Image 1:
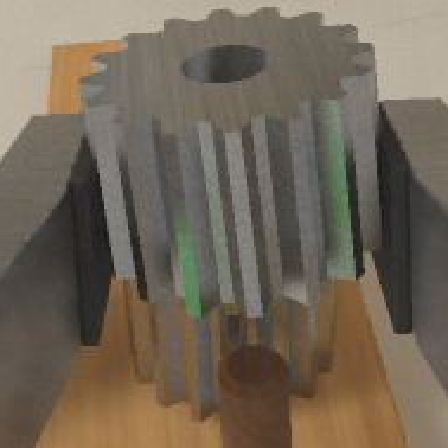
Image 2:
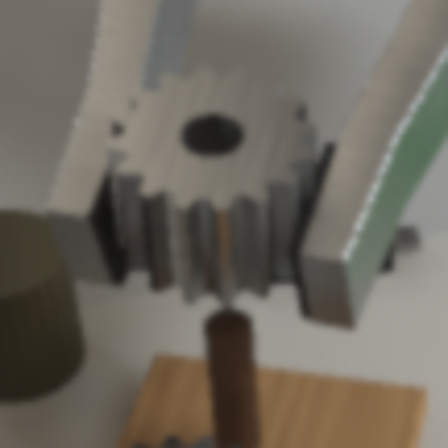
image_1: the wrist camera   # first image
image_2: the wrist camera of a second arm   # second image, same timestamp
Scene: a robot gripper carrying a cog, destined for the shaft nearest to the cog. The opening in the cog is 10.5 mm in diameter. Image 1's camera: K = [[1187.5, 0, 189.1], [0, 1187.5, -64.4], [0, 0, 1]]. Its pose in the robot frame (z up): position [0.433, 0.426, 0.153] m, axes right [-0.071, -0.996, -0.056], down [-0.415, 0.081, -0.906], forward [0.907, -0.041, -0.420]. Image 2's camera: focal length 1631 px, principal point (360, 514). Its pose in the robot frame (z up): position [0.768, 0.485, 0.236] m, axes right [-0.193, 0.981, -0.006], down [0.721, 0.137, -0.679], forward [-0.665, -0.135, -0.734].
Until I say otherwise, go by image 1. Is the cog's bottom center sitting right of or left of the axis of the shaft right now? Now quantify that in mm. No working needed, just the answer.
left, 0.1 mm
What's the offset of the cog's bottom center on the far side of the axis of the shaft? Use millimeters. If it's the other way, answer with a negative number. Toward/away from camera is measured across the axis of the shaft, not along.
1.2
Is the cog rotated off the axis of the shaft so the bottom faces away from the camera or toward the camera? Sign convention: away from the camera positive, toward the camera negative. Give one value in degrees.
-7
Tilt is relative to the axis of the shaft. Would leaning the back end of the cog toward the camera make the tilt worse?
No
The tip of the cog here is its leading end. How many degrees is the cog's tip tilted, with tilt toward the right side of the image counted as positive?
4°
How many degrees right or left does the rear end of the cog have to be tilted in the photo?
4° right.
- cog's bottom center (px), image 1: (246, 230)
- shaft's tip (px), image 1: (252, 364)
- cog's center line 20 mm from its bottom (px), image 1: (227, 81)
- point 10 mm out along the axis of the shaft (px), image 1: (250, 304)
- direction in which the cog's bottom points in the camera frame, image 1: [0.12, 0.94, 0.31]
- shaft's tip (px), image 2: (227, 319)
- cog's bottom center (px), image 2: (218, 233)
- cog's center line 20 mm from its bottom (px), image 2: (213, 146)
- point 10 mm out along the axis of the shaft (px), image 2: (224, 276)
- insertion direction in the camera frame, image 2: [0.01, 0.68, 0.73]
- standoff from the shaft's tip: 20.4 mm
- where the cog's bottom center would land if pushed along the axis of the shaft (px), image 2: (226, 323)
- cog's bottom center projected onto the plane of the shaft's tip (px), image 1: (251, 357)
